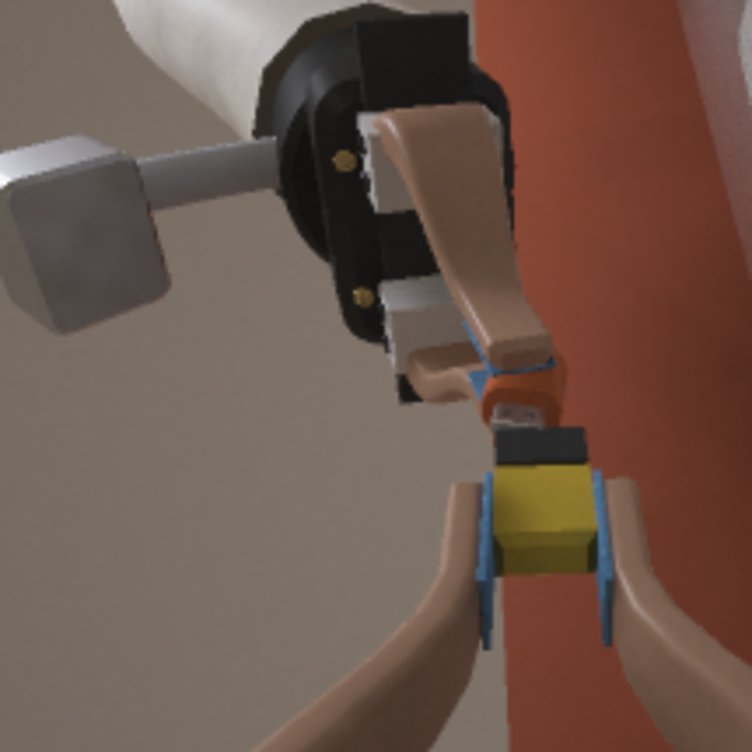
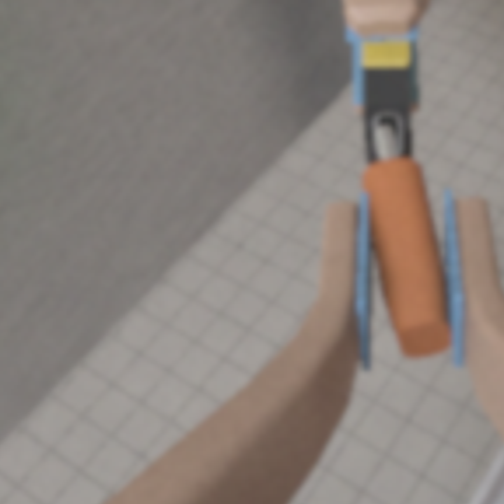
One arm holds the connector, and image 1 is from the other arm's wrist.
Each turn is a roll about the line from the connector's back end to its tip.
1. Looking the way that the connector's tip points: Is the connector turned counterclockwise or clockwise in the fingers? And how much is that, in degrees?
6° counterclockwise
